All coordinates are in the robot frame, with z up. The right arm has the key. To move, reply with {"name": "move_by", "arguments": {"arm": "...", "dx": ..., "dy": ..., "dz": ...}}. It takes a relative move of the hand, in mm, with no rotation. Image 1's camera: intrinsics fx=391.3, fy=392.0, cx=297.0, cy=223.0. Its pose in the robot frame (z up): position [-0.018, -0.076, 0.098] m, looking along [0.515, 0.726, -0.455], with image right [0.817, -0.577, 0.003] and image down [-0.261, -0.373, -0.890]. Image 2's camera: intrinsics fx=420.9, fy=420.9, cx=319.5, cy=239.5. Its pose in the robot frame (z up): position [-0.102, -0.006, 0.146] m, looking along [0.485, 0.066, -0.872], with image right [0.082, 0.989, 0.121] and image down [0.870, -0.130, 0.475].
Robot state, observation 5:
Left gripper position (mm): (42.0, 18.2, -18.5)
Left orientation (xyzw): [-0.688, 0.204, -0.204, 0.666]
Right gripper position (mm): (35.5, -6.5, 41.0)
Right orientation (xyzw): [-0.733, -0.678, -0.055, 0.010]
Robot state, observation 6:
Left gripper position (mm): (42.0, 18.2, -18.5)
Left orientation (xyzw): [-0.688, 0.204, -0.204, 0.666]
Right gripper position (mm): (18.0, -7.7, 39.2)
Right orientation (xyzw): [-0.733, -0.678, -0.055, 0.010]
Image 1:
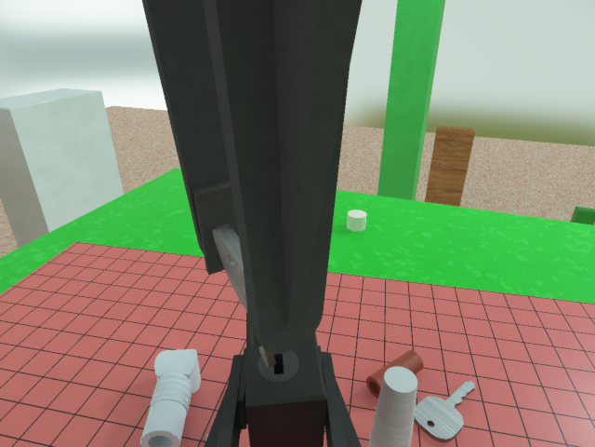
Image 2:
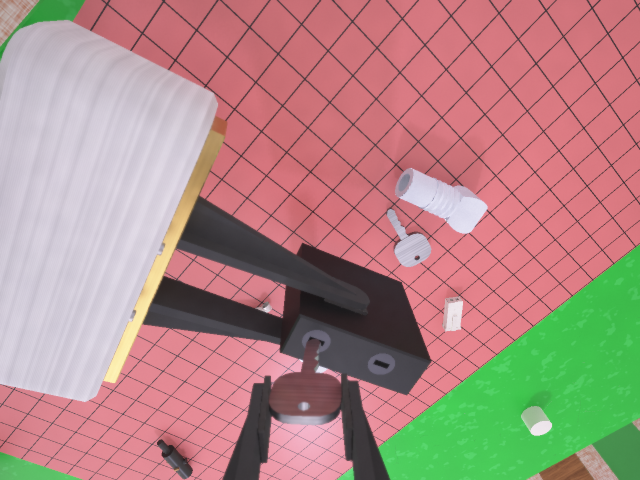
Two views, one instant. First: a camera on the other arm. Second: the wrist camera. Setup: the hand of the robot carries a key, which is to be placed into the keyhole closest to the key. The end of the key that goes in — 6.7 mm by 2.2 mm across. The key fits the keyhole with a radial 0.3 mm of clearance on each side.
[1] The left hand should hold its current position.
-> {"name": "move_by", "arguments": {"arm": "left", "dx": 0.0, "dy": 0.0, "dz": 0.0}}

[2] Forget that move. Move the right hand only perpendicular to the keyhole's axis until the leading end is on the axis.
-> {"name": "move_by", "arguments": {"arm": "right", "dx": 3.5, "dy": 0.3, "dz": 0.2}}

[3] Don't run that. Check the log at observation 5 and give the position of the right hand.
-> (35.5, -6.5, 41.0)
